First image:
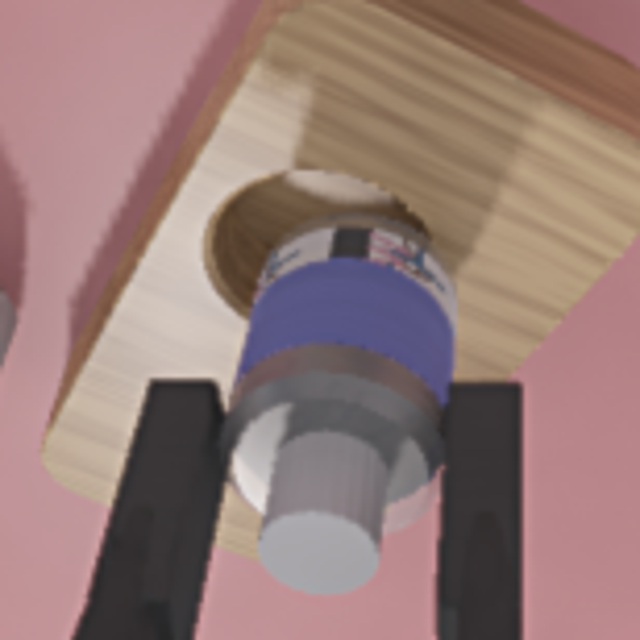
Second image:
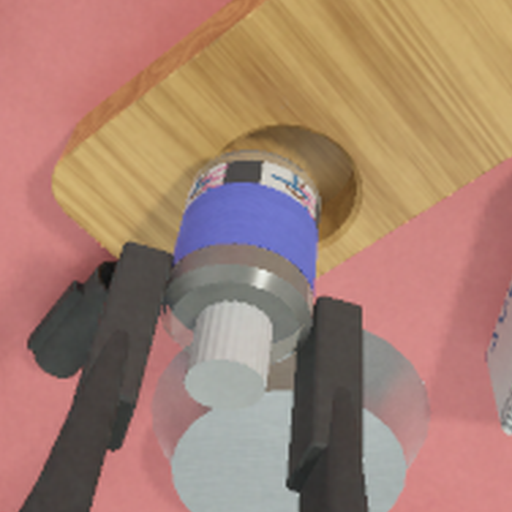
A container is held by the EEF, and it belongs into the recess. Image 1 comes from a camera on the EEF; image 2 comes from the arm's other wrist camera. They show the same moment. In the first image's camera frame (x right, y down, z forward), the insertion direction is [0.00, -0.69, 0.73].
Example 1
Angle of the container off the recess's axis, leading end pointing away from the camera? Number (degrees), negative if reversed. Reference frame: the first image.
+7
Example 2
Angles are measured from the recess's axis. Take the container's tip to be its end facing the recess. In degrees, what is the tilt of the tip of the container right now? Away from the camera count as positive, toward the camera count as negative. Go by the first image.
+7°
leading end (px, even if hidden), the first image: [360, 286]
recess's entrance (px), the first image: [319, 263]
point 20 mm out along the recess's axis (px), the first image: [301, 374]
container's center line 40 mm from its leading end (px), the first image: [324, 509]
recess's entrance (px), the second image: [285, 193]
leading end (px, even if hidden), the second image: [256, 196]
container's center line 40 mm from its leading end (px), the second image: [230, 353]
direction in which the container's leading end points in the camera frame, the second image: [0.01, -0.65, 0.76]
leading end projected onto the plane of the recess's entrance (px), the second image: [257, 184]
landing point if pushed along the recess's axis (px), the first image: [363, 264]
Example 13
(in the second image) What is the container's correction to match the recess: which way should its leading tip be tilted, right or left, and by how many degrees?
Left, 2 degrees
